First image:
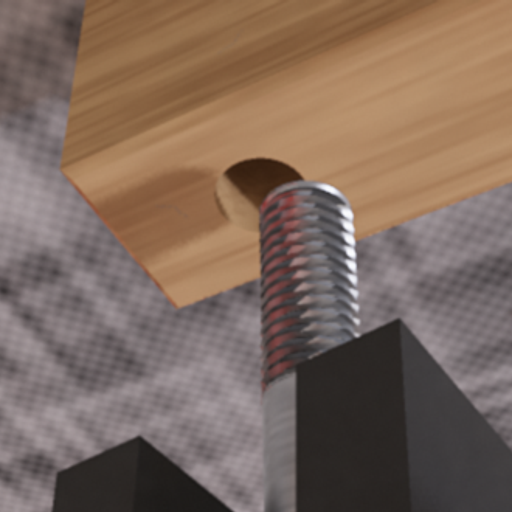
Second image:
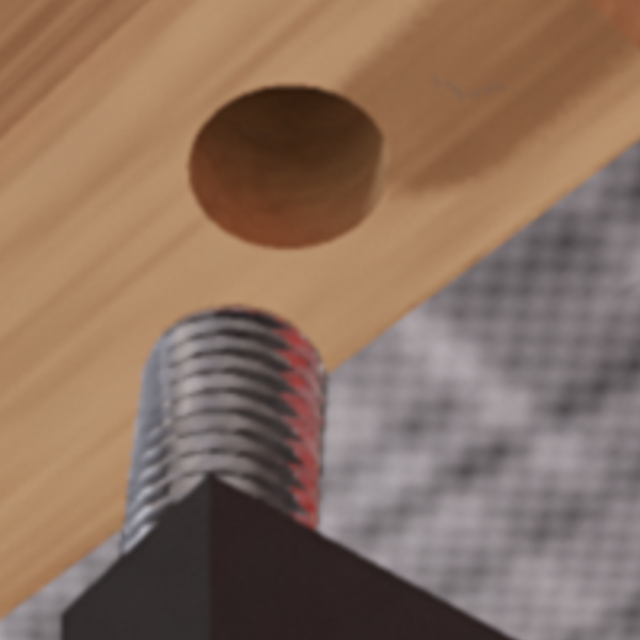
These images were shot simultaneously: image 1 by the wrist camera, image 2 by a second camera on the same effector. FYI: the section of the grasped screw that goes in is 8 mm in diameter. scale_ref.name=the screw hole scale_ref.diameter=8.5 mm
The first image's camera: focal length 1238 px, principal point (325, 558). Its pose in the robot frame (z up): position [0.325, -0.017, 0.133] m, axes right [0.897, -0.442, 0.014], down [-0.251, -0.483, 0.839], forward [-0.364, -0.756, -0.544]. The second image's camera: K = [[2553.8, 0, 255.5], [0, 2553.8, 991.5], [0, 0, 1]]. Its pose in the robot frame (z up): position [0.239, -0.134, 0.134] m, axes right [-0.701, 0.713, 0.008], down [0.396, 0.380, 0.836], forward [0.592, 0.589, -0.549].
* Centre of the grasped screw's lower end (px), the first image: (305, 211)
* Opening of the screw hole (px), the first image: (262, 196)
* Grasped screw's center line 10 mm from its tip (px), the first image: (309, 308)
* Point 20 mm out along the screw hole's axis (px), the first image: (258, 365)
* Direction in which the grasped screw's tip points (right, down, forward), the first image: [-0.04, -0.90, 0.43]
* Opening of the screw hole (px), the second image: (288, 169)
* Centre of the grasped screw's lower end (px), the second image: (235, 377)
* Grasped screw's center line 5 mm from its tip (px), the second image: (228, 452)
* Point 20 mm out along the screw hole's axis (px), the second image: (297, 519)
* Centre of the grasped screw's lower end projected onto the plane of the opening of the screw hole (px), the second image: (234, 268)
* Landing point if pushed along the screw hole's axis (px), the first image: (305, 157)
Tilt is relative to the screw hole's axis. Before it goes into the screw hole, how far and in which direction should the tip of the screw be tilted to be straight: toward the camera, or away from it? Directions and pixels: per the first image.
7° away from the camera
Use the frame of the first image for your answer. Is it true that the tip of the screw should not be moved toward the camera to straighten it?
Yes
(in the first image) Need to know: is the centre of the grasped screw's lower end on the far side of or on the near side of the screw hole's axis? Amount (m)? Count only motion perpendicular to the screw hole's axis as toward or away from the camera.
0.0044 m to the near side
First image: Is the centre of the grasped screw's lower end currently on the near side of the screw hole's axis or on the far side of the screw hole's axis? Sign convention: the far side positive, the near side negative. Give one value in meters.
-0.0044
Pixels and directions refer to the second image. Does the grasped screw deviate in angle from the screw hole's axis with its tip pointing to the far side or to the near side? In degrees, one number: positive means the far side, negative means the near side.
6
